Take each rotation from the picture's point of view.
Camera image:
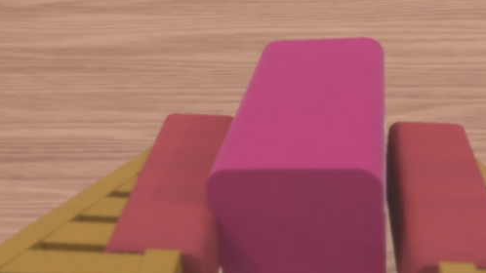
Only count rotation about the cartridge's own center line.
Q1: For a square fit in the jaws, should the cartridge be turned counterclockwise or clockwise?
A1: clockwise
